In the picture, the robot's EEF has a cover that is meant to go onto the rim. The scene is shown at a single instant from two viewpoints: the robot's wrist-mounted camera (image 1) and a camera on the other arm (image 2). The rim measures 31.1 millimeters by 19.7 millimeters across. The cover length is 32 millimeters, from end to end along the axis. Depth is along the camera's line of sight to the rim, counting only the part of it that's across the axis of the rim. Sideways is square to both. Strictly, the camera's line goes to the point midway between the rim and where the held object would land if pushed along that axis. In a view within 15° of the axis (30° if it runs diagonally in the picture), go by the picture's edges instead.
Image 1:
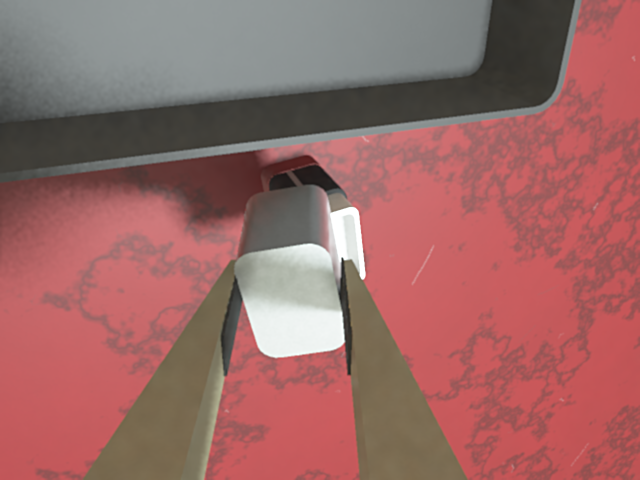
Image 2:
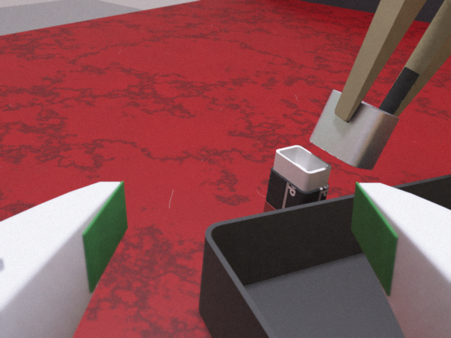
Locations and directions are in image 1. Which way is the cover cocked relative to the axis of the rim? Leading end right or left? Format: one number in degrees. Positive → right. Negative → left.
18
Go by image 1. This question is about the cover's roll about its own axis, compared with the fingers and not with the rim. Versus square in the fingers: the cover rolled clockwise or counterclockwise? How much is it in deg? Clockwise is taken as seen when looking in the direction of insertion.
10° counterclockwise
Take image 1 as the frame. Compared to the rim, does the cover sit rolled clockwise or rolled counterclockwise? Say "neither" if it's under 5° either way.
neither
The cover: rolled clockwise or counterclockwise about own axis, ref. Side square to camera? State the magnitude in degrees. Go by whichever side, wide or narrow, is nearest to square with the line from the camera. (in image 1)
14° counterclockwise
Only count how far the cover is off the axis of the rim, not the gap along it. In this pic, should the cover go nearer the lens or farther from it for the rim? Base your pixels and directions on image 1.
Farther
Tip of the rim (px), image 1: (334, 253)
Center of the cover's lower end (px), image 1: (295, 239)
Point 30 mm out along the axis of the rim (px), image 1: (371, 302)
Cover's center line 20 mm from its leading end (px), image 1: (293, 277)
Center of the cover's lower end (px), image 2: (340, 154)
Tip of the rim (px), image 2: (303, 158)
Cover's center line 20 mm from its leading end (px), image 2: (355, 123)
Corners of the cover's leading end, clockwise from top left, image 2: (305, 139), (329, 144), (375, 171), (352, 167)
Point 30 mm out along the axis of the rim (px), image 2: (313, 111)
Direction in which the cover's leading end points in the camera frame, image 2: [-0.37, 0.88, 0.30]
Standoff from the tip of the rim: 6.6 mm
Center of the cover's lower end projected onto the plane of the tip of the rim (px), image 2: (337, 164)
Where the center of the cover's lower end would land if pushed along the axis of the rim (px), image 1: (289, 229)
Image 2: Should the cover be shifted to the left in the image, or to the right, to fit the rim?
It should be shifted to the left.
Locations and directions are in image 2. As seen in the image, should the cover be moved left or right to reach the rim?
Left
